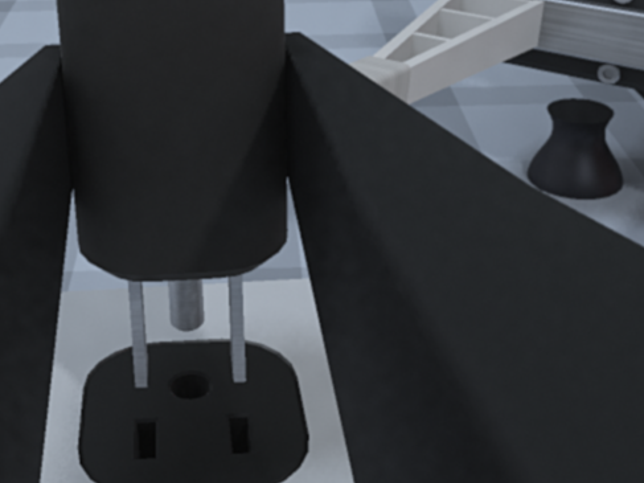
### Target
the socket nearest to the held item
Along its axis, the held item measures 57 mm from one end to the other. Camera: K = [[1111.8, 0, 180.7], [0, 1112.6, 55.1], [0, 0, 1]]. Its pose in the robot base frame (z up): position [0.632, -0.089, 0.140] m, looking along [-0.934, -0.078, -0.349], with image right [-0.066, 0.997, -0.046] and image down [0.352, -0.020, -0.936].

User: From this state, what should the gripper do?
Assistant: It's lined up and straight, so guide it straight in.
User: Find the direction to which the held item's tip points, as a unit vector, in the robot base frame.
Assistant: [0.00, 0.00, -1.00]
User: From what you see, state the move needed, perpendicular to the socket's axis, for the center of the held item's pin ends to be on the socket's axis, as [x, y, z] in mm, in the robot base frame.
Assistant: [-0.4, -0.1, 0.0]
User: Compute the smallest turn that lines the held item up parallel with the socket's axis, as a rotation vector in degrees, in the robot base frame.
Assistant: [0, 0, 0]
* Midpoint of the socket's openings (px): (191, 410)
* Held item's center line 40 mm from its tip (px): (174, 74)
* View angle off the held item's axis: 55 deg
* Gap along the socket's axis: 11 mm
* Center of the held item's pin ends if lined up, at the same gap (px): (188, 346)
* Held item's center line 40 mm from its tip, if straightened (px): (174, 74)
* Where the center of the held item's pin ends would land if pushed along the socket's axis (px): (192, 412)
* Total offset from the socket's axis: 0 mm
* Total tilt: 0 deg
